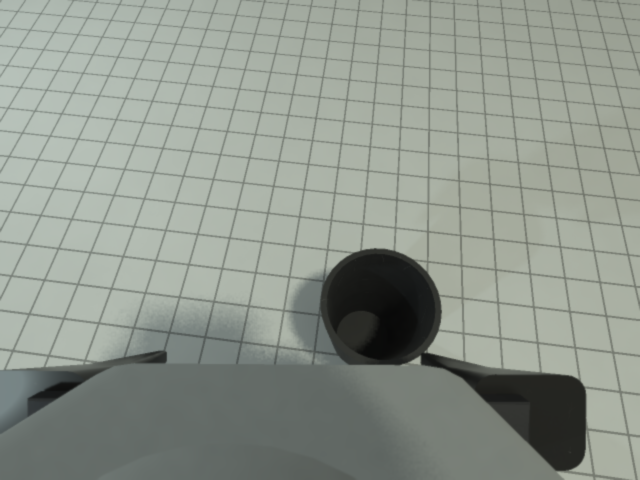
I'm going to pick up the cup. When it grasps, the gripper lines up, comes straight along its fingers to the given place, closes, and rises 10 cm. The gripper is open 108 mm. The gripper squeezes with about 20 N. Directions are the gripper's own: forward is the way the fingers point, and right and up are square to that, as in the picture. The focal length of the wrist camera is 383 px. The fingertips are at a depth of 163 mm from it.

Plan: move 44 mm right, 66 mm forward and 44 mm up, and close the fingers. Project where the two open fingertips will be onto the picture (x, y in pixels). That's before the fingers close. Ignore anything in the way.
(284, 248) and (464, 250)

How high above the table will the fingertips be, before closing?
96 mm

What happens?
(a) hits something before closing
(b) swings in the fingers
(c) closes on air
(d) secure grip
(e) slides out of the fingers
e

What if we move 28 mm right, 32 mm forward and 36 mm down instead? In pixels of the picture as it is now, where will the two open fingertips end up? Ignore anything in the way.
(245, 407) and (456, 409)
